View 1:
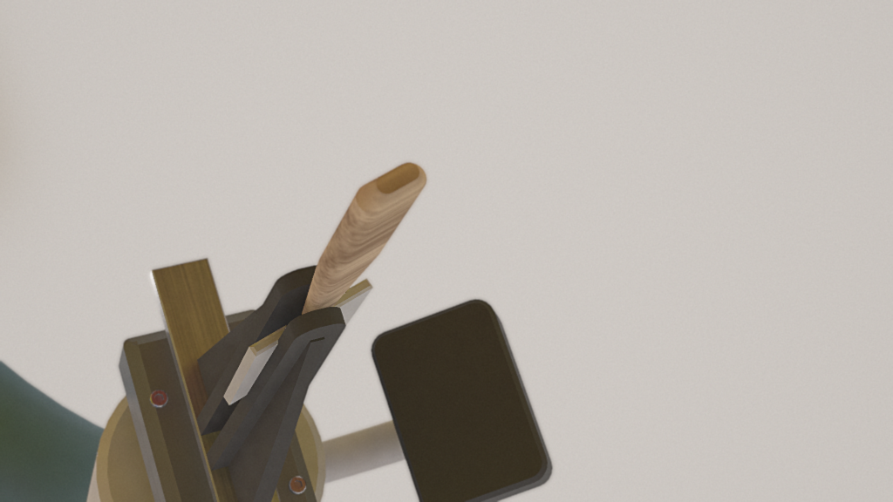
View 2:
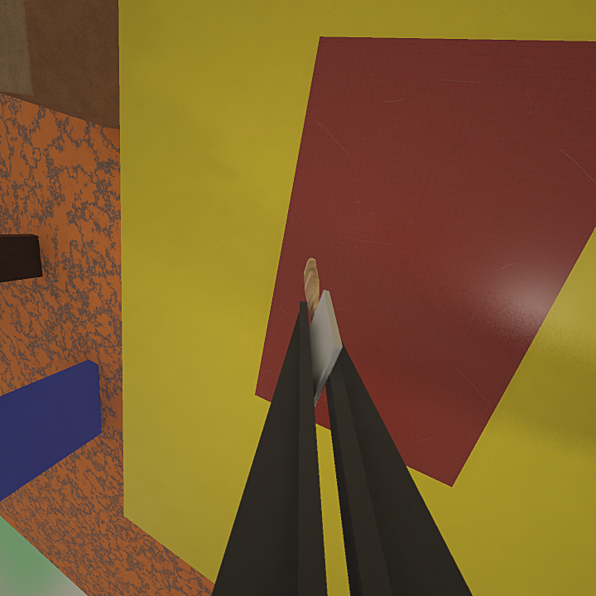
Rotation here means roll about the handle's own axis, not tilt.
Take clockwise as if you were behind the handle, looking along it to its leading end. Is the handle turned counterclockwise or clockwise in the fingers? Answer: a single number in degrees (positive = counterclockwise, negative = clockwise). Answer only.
-17
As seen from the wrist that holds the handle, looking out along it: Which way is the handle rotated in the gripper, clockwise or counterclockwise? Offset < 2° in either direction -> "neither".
Clockwise
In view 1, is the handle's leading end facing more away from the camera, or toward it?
Toward
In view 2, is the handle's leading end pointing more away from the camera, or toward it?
Away
